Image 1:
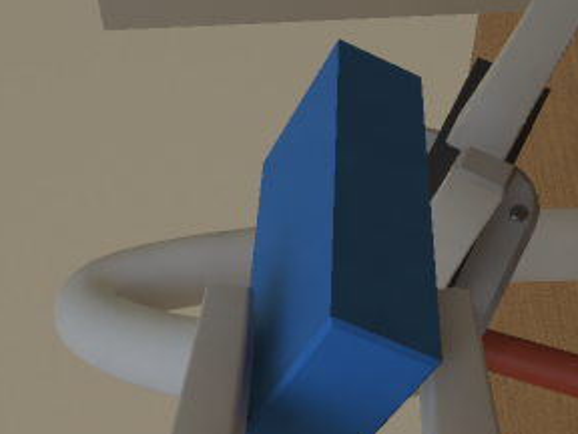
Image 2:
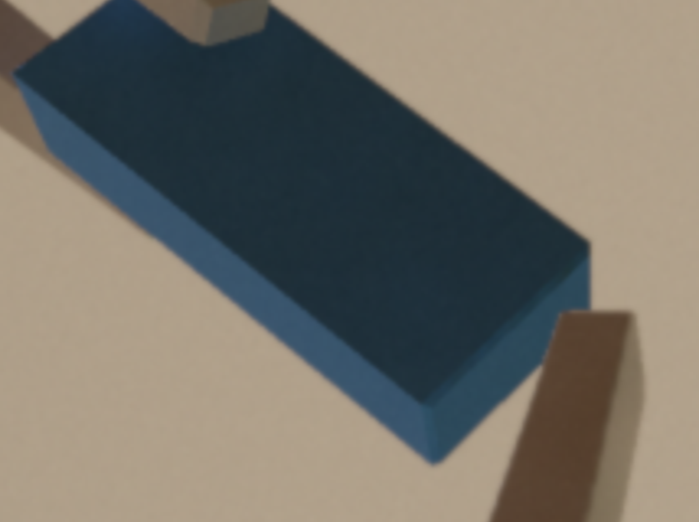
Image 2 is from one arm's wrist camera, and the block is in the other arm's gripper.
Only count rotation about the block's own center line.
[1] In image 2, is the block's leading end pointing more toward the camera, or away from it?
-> toward

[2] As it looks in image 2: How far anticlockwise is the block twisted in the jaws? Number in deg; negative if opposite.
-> 28

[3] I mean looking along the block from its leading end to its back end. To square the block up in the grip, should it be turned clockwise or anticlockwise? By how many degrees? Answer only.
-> 28 degrees clockwise

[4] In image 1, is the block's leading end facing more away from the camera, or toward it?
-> away
